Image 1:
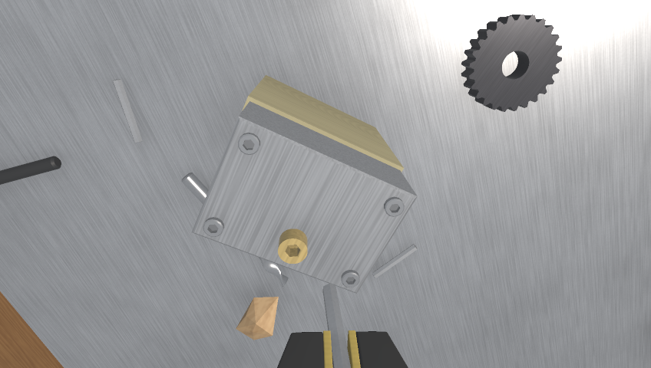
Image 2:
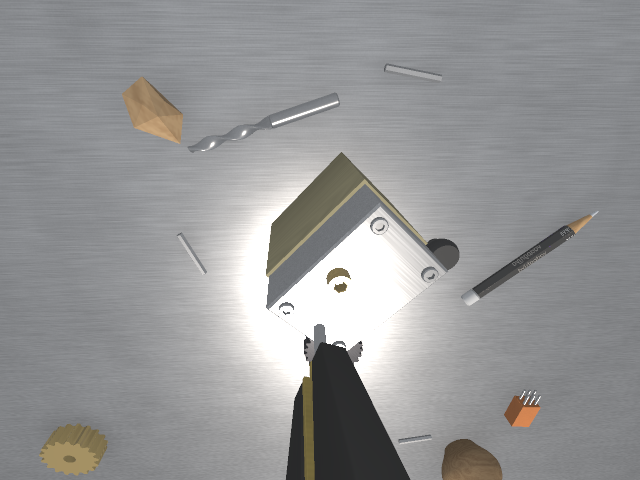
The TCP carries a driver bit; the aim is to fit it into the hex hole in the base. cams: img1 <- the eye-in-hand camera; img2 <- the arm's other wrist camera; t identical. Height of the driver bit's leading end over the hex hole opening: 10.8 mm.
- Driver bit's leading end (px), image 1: (329, 288)
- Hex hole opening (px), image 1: (292, 251)
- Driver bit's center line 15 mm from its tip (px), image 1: (335, 330)
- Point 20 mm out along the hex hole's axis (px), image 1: (290, 295)
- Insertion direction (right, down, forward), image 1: [-0.05, -0.38, 0.92]
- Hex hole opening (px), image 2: (340, 287)
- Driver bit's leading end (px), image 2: (319, 327)
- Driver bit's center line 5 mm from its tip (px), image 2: (320, 338)
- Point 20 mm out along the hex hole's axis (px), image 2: (351, 326)
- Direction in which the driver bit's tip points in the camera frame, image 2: [0.00, -0.46, 0.89]
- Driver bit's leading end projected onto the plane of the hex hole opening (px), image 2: (316, 306)
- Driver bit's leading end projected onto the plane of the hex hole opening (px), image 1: (327, 265)
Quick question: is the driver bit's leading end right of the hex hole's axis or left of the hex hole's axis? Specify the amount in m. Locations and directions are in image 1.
Right, 0.0102 m
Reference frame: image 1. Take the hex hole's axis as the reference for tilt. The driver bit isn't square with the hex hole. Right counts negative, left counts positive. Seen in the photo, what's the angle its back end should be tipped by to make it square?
3°
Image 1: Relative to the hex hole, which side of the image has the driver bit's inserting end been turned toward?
Left
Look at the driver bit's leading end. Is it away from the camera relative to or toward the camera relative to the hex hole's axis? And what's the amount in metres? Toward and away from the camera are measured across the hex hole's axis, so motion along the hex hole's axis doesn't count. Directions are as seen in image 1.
Away, 0.0053 m
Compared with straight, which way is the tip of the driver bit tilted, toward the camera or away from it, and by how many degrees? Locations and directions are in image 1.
Toward the camera, 2°
